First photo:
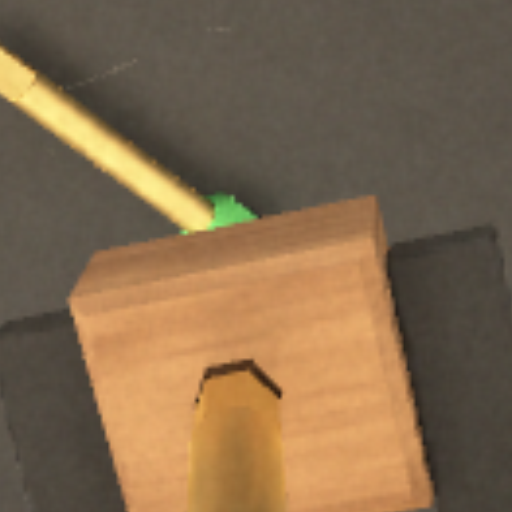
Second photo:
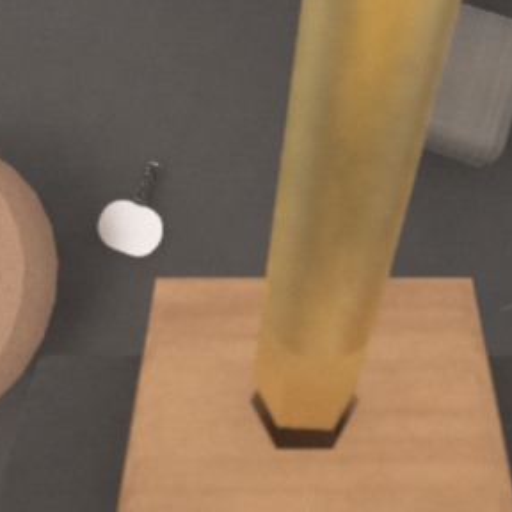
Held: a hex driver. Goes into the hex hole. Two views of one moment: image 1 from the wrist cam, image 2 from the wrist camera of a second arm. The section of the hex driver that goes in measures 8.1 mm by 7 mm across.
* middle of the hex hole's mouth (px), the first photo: (237, 399)
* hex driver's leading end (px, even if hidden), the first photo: (235, 407)
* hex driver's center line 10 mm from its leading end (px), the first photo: (236, 449)
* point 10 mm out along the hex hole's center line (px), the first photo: (226, 442)
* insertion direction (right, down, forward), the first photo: [0.10, -0.32, 0.94]
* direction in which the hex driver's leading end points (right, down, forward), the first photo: [0.00, -0.30, 0.95]
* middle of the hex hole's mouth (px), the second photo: (304, 400)
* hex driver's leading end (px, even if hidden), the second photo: (304, 385)
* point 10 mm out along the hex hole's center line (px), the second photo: (304, 323)
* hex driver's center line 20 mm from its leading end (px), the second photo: (338, 212)
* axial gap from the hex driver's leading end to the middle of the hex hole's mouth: 2.1 mm
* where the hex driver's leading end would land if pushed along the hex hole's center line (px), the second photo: (304, 400)
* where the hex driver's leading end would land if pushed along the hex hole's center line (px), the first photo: (237, 399)

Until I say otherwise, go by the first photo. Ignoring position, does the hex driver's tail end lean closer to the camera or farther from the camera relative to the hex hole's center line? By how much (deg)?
2.5° closer

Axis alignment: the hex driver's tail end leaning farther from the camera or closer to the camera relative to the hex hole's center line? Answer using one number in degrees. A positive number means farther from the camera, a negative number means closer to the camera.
-2.5

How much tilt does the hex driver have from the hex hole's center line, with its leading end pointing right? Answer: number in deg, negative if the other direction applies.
-5.5

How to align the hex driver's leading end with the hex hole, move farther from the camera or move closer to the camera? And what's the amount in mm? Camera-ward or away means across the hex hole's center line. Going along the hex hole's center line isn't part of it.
0.0 mm

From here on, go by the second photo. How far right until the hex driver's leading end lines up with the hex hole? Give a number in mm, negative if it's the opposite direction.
0.0

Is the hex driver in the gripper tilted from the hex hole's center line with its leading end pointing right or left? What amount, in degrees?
6.1° left

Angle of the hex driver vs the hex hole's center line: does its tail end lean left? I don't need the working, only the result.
no
